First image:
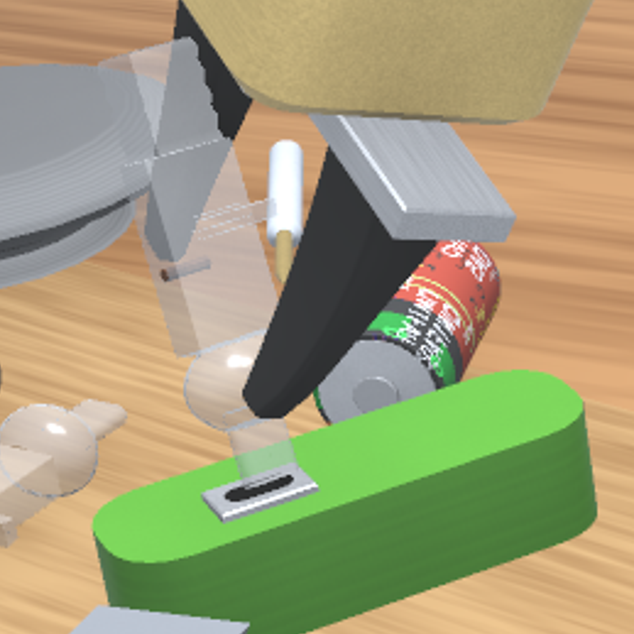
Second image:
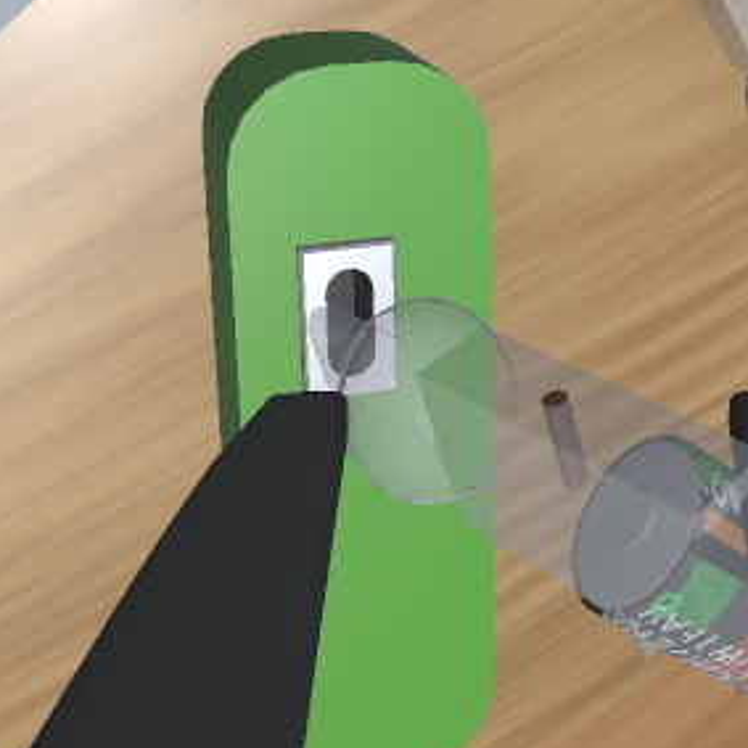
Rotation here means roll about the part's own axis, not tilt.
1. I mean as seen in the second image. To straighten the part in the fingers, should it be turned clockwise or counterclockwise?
clockwise

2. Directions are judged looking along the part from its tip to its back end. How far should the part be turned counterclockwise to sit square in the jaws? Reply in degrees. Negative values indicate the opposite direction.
+17

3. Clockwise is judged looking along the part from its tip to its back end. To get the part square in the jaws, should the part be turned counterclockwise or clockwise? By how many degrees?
counterclockwise, 17°
